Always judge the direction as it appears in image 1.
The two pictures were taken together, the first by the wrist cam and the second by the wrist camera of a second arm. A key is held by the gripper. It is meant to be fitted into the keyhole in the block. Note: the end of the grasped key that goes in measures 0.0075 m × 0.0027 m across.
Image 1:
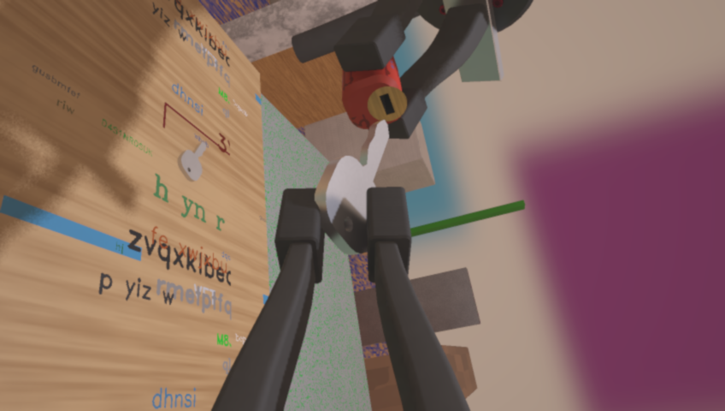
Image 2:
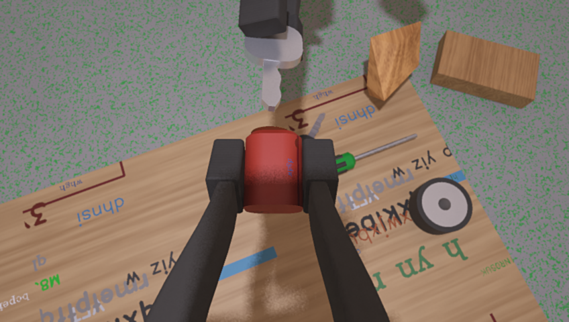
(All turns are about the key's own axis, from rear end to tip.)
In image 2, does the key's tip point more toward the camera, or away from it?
toward

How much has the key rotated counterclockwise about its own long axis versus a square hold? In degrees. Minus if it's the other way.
30.0

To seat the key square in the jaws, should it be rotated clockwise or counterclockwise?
clockwise
